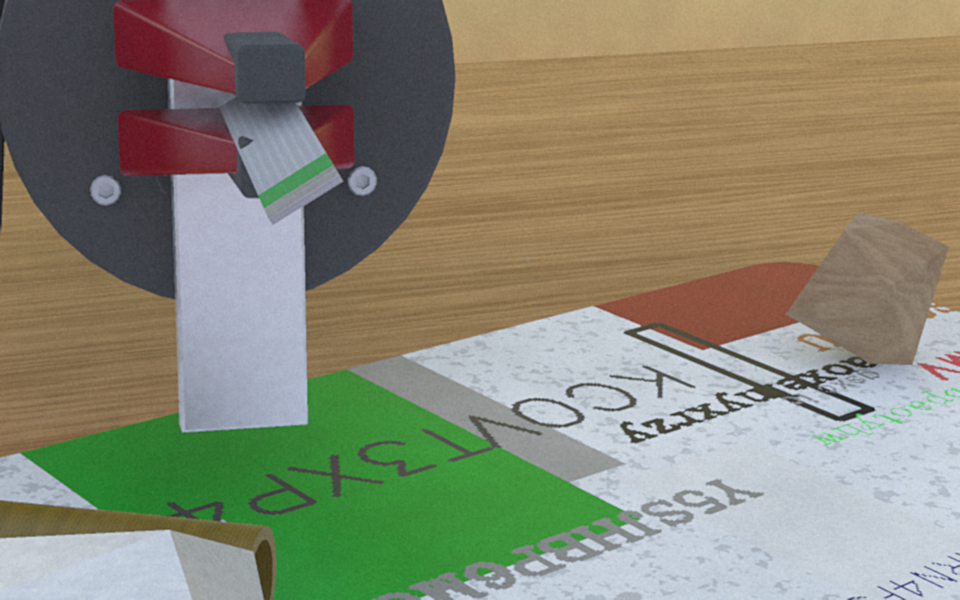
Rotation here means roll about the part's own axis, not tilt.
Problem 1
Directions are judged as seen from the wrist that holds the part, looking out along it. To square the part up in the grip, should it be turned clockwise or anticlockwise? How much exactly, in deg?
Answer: Anticlockwise, 31 degrees

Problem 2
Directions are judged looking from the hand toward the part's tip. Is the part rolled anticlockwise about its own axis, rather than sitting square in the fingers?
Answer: No

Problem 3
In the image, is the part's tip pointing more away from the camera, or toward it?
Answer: Toward

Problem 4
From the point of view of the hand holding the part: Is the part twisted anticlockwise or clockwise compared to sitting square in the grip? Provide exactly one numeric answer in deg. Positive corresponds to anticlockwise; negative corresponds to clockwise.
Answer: -31

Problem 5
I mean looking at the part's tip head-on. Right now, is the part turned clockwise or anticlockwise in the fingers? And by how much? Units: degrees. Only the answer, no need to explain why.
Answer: Anticlockwise, 31 degrees
